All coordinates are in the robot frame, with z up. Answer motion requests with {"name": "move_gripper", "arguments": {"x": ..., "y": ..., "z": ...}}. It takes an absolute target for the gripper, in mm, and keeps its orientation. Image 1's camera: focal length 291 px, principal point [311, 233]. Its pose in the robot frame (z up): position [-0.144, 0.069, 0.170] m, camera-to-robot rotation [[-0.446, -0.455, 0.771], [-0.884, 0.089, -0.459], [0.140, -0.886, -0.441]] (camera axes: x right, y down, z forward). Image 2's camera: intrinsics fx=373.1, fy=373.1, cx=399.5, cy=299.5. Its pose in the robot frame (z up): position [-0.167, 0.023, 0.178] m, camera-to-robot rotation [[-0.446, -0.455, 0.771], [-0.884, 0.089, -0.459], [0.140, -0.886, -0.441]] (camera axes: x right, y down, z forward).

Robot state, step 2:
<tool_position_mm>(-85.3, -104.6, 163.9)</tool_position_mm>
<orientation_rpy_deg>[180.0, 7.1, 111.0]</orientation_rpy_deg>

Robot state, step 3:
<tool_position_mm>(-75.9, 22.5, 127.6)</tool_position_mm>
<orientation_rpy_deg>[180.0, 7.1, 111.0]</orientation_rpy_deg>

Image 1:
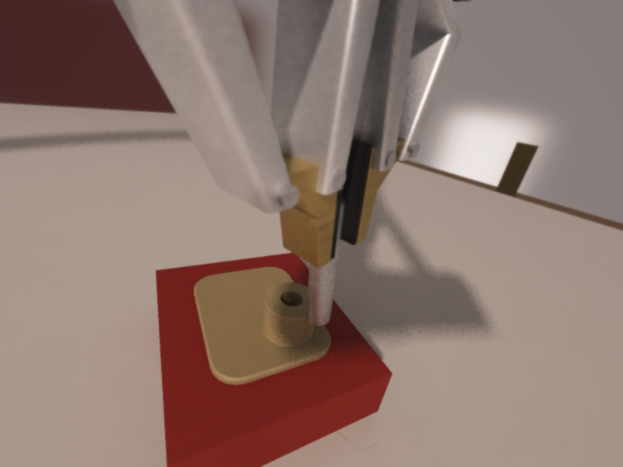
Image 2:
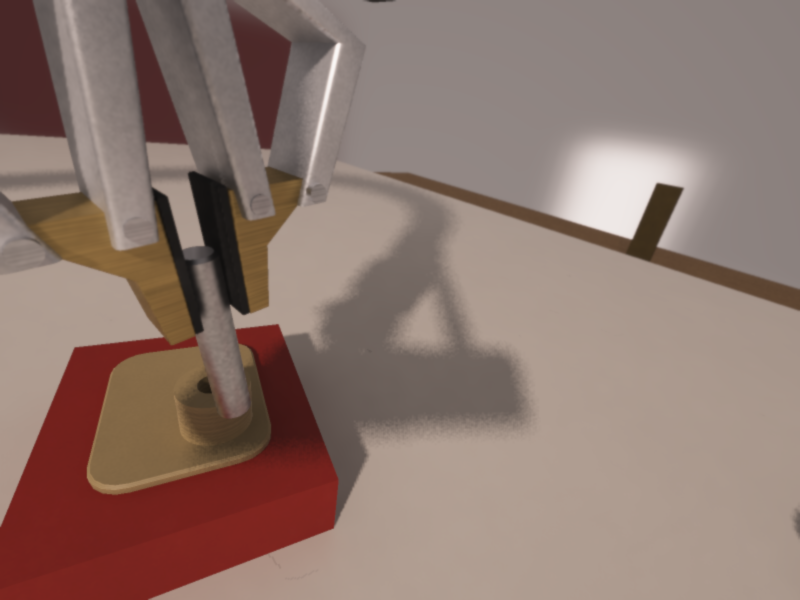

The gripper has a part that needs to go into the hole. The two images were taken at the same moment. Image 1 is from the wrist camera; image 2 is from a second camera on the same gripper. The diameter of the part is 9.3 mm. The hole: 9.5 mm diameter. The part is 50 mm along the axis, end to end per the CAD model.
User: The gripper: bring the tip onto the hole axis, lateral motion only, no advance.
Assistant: {"name": "move_gripper", "arguments": {"x": -62.0, "y": 27.5, "z": 127.6}}
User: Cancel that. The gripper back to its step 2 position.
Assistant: {"name": "move_gripper", "arguments": {"x": -85.3, "y": -104.6, "z": 163.9}}
